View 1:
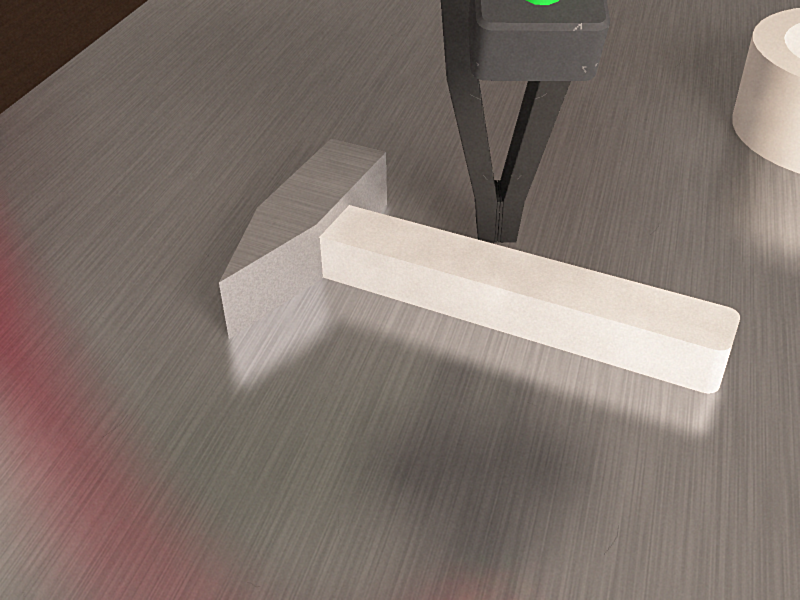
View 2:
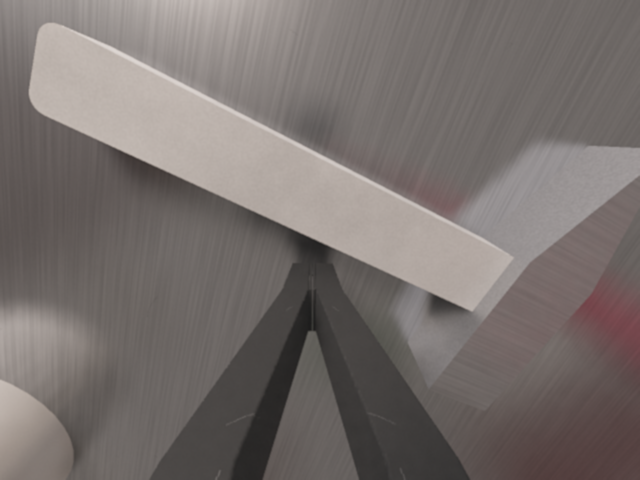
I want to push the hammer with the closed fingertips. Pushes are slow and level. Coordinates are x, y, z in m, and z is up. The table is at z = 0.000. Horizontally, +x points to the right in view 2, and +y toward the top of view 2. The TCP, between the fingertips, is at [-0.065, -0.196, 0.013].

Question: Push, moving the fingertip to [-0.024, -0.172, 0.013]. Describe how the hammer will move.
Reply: It slides, and turns clockwise by about 25° (seen from above).

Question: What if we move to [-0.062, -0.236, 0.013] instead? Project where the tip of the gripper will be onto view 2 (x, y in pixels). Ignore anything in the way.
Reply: [319, 359]

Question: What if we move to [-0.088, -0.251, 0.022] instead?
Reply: [261, 401]

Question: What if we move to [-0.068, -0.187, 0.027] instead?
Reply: [302, 279]

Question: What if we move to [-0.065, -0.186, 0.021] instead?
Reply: [312, 269]
